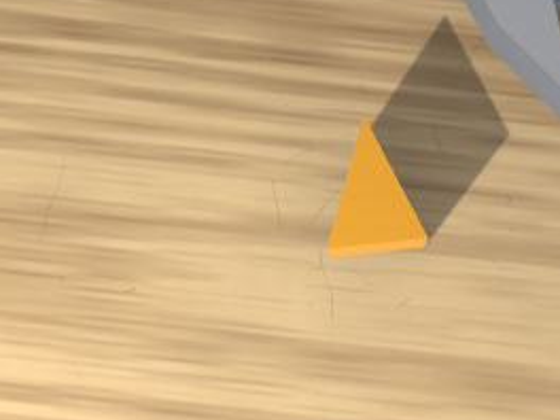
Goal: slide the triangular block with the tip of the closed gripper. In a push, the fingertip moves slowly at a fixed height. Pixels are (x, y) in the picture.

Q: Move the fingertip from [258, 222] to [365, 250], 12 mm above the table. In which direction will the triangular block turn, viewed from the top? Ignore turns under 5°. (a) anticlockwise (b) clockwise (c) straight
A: a

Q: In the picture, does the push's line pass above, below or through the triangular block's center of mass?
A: Below it

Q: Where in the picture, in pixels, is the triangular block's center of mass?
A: [373, 206]
